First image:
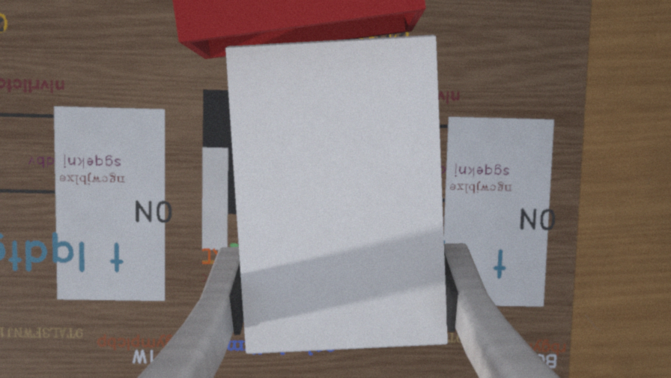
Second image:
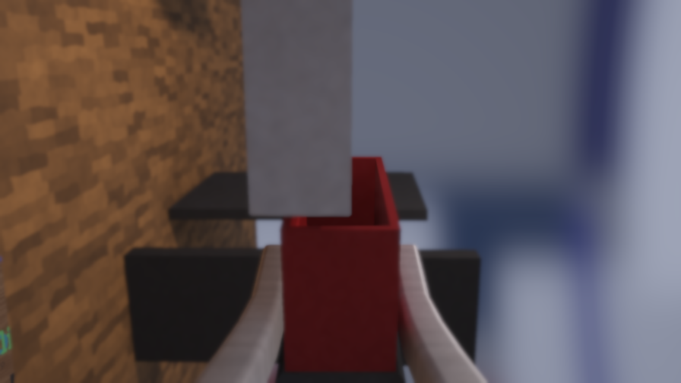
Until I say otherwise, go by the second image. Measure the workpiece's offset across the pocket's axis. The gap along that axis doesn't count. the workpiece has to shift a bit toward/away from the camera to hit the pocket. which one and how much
away, 4.1 mm
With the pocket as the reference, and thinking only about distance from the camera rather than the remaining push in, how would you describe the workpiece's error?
Closer to the camera than the target
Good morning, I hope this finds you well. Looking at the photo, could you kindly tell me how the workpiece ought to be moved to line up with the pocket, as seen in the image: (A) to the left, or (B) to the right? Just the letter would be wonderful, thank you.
B
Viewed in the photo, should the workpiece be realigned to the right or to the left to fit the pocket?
Right
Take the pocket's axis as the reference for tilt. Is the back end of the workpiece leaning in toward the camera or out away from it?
away
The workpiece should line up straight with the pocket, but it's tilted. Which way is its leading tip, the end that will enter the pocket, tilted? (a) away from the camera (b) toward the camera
b
